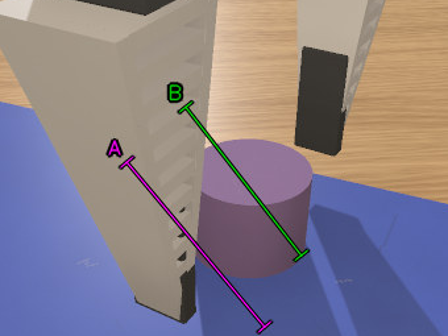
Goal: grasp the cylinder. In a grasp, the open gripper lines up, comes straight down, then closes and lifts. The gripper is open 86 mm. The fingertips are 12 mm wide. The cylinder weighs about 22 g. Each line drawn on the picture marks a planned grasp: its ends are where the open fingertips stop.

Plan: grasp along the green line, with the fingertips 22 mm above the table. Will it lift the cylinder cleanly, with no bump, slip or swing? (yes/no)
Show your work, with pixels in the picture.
Open fingertips: [185, 107] and [301, 255]
Way in: clear.
The fingers overlap it by 4 mm from their tips.
Width at the pads: 34 mm
Once gripped, the pads press on it head-on.
Weight: about 22 g
Center of mass: [248, 206], 2 mm horizontally from the middle of where it's gripped
The pads can hold that.
Answer: yes
